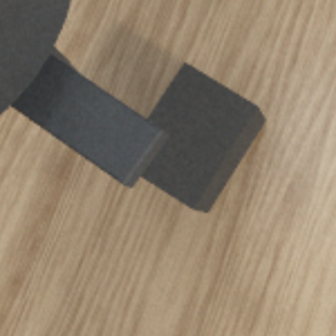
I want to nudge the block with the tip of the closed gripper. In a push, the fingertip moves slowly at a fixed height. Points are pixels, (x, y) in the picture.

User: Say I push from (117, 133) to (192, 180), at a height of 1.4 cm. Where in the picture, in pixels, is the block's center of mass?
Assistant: (196, 140)

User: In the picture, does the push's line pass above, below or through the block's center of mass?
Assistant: Below it

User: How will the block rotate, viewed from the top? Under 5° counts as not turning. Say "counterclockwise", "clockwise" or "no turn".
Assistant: counterclockwise
